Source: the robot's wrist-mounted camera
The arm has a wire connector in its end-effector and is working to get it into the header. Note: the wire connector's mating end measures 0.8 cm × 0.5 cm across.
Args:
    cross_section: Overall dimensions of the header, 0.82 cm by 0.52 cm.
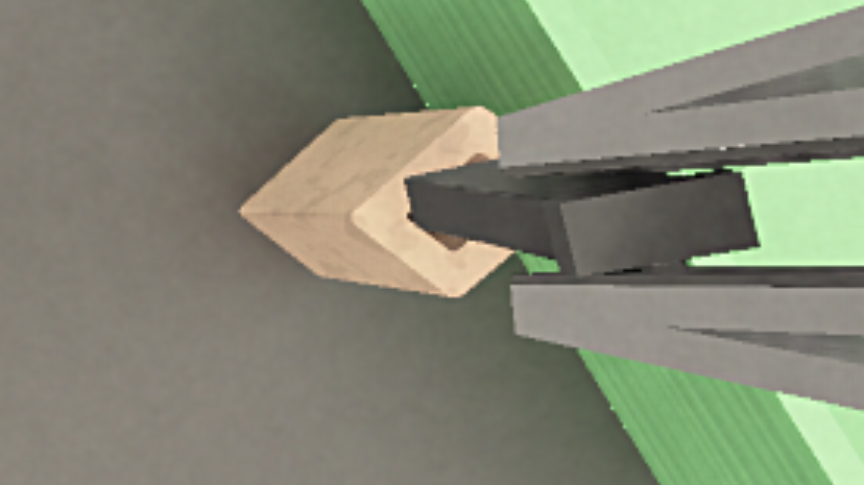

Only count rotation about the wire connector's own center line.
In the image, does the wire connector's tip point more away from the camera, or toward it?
away
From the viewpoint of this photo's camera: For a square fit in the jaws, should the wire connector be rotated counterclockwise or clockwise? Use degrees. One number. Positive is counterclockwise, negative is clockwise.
-11
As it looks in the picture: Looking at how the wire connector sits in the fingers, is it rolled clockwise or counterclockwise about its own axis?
counterclockwise
